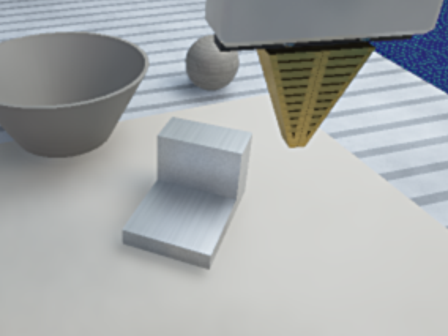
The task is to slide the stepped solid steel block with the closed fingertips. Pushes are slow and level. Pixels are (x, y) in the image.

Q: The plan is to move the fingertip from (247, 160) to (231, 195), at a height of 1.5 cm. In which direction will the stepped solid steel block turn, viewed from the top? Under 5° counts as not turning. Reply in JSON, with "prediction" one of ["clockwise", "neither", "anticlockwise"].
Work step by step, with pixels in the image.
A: In the image, it goes mostly down.
The center of mass is at (195, 182). Projected to the push's height, it's at (195, 187).
The push's line passes right of the center of mass.
Pushing down, right of the center of mass, turns it clockwise.
Answer: {"prediction": "clockwise"}
